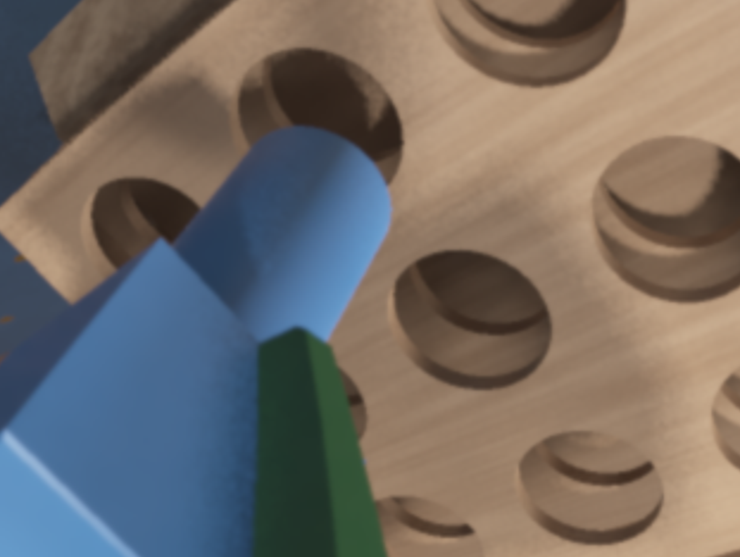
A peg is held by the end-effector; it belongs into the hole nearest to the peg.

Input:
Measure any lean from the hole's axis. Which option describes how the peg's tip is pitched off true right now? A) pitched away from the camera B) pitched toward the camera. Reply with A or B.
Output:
B
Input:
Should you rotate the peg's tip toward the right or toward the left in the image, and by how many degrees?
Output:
Toward the left, 2°
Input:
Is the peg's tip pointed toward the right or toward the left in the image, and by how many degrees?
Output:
Toward the right, 2°
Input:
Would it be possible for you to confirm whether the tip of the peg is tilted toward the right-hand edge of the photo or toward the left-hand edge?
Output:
It is tilted toward the right-hand edge.
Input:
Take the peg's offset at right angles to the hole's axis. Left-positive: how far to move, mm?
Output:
5.0 mm
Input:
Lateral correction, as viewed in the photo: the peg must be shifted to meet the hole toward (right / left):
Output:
Left
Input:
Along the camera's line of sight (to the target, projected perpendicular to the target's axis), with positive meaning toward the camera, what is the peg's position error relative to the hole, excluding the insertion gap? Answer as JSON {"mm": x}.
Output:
{"mm": -3.1}
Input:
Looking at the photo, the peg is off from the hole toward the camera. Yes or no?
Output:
No
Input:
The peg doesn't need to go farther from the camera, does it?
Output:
No, it doesn't.
